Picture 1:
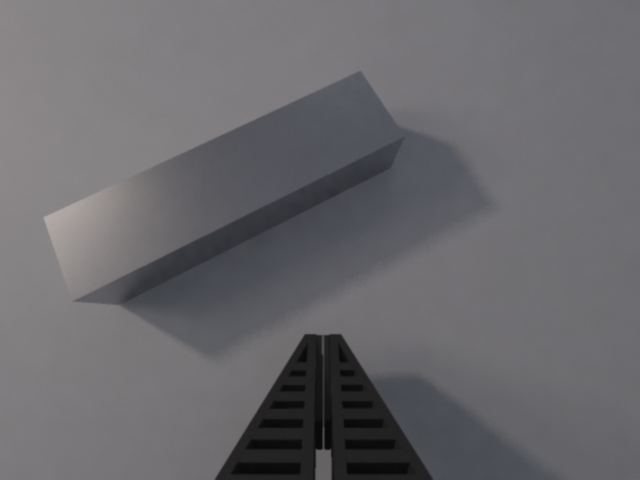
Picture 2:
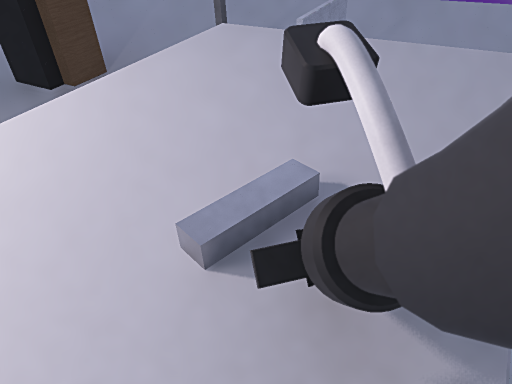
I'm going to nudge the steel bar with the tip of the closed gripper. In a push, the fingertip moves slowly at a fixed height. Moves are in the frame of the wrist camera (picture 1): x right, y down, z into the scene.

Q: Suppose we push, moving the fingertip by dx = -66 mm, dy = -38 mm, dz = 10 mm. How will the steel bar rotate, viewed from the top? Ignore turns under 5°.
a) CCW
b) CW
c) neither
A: b

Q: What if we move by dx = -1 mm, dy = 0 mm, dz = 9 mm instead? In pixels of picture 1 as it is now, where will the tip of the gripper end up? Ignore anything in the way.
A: [320, 341]

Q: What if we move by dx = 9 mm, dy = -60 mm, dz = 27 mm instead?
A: [343, 185]

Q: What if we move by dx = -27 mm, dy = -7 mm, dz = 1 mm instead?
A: [244, 328]

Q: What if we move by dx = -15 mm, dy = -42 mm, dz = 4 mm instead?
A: [279, 224]

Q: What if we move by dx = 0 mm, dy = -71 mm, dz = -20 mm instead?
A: [323, 120]
